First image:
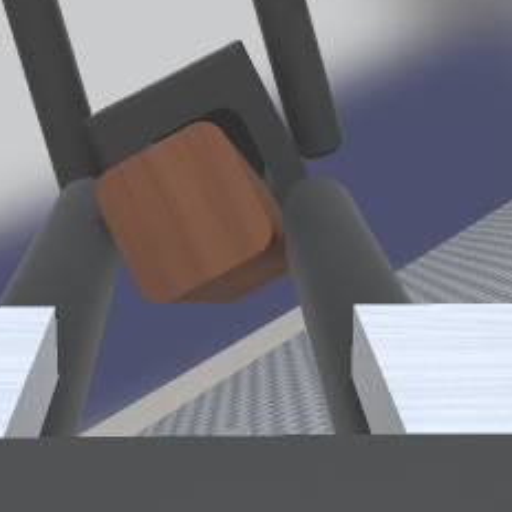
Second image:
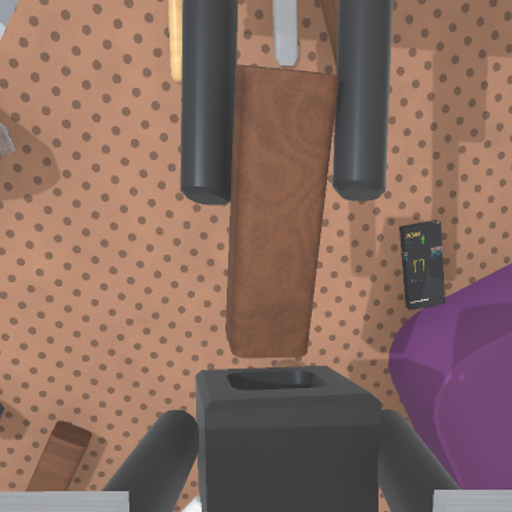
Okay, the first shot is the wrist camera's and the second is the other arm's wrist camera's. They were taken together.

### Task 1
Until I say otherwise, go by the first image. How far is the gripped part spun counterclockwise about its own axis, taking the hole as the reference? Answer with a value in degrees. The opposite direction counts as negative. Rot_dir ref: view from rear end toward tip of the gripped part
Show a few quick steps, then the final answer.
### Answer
Across its tip, its midline runs from (199, 264) to (284, 218)
Matched to the hole, that would run from (198, 263) to (285, 219)
So it's rolled about 1° counterclockwise
Final answer: 1

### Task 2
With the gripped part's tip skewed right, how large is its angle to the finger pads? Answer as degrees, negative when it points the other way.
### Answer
10

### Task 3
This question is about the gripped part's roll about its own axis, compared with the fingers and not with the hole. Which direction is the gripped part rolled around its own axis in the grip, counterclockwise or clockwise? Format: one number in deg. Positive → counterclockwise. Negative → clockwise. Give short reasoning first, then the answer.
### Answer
Across its tip, its midline runs from (199, 264) to (284, 218)
Square in the fingers, that would run from (194, 242) to (290, 240)
So it's rolled about 27° counterclockwise
Final answer: 27

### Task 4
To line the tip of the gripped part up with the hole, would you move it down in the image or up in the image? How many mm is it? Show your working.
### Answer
Tip at (242, 241), hole at (209, 171)
Gap along the axis ≈ 8.4 mm
Pushed straight in, it lands at (240, 233)
Its miss has a component of 61.7 px down in the image
Scale that way ≈ 4.36 px/mm
Offset = 61.7 / 4.36 = 14.2 mm
Final answer: 14.2 mm up

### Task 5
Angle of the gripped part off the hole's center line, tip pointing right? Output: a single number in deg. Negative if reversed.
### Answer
10

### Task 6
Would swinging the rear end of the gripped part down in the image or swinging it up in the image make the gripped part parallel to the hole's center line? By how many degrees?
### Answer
16° down

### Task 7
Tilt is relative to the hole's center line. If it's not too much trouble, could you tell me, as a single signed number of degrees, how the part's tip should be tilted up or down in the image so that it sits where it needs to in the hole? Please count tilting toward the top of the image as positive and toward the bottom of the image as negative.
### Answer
+16°

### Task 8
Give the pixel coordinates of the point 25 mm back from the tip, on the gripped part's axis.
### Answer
(225, 233)

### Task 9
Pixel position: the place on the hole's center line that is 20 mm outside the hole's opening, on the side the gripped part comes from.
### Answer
(209, 186)

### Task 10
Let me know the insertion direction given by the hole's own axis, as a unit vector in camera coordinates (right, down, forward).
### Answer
[-0.01, -0.10, 1.00]

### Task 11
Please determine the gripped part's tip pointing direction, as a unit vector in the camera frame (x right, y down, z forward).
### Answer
[0.16, 0.19, 0.97]

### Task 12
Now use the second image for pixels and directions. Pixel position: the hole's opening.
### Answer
(274, 379)

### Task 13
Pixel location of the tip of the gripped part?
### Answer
(265, 340)

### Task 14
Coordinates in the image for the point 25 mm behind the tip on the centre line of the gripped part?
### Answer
(271, 256)

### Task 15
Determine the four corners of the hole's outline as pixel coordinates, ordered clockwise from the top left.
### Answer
(224, 373), (308, 369), (332, 386), (234, 391)

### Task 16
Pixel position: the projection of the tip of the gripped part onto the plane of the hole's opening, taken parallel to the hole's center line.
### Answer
(265, 369)
